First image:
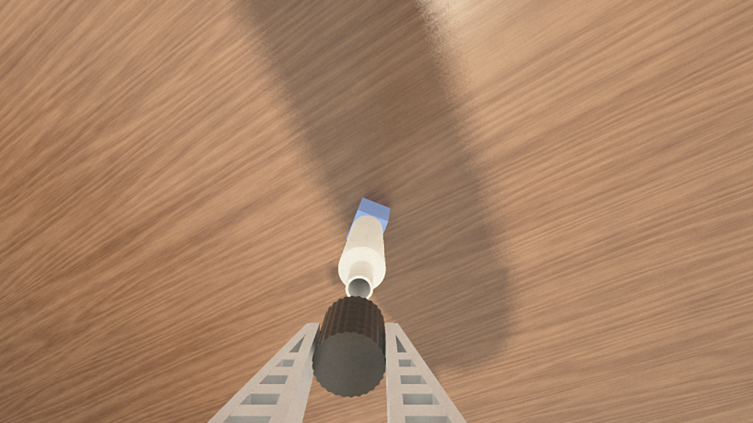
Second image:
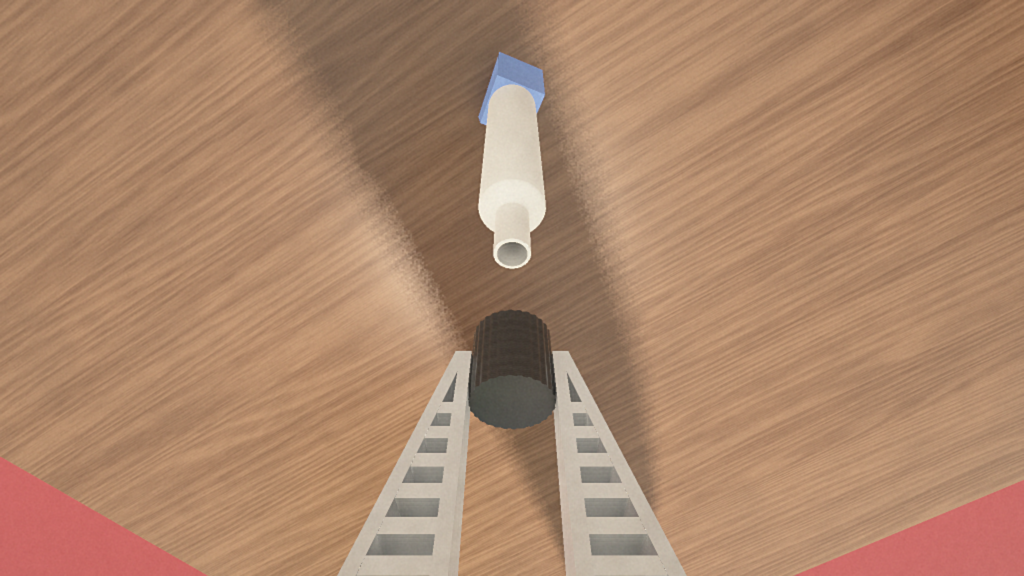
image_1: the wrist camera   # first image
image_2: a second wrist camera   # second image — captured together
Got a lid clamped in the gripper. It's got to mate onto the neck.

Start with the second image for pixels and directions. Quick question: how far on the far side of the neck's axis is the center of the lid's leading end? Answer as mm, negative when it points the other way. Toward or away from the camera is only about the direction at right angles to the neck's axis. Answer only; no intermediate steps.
1.4
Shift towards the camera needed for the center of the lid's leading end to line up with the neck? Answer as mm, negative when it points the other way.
1.4
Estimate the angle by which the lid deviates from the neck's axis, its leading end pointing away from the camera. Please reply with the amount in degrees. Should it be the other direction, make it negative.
3
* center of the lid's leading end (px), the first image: (354, 323)
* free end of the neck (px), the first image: (359, 289)
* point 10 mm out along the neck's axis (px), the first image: (357, 299)
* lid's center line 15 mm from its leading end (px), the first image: (350, 354)
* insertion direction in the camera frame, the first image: [0.00, -0.15, 0.99]
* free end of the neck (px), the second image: (512, 254)
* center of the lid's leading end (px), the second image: (512, 337)
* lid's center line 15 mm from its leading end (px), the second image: (512, 386)
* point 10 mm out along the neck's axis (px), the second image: (512, 276)
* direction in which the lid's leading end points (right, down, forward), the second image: [0.00, -0.63, 0.78]
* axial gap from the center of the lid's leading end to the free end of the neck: 31.4 mm
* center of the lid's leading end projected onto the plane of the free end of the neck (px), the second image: (512, 258)
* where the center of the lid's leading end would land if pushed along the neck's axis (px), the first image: (359, 285)
